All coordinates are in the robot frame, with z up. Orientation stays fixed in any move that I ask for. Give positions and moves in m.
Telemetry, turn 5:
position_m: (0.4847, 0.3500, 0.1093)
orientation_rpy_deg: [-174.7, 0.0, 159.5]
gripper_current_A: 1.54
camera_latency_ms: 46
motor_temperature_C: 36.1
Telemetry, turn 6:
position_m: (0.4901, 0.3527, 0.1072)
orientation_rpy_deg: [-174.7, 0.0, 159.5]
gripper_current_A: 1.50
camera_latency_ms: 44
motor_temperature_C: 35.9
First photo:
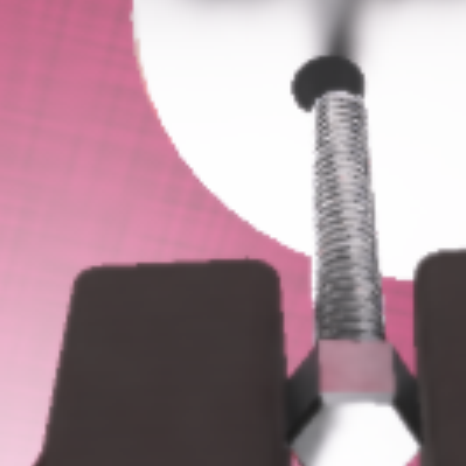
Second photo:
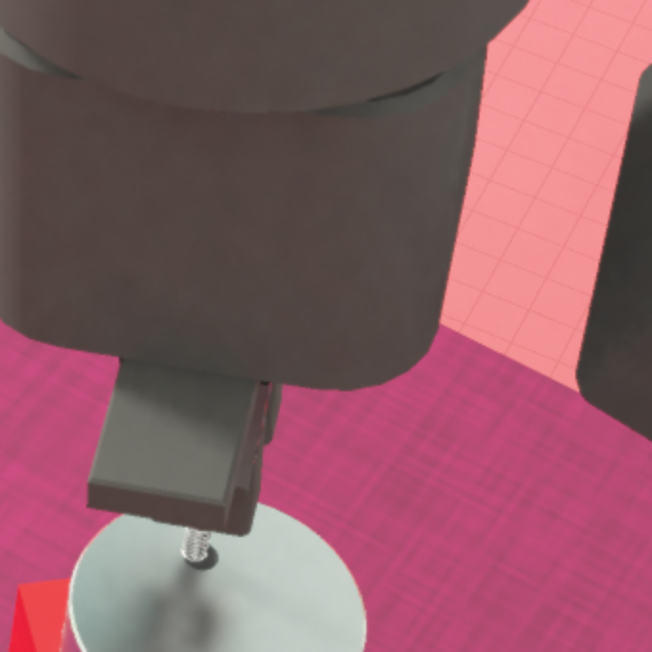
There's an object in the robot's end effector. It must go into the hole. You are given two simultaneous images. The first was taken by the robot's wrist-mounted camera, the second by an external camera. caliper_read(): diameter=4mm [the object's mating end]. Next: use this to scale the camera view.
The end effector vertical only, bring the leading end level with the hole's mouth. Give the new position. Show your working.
Now at (0.4901, 0.3527, 0.1072)
Move by (0.0000, 0.0000, -0.0016)
x: 0.4901 + 0.0000 = 0.4901
y: 0.3527 + 0.0000 = 0.3527
z: 0.1072 - 0.0016 = 0.1056
Answer: (0.4901, 0.3527, 0.1056)
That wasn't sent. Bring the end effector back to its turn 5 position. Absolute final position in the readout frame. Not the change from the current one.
(0.4847, 0.3500, 0.1093)
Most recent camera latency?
44 ms
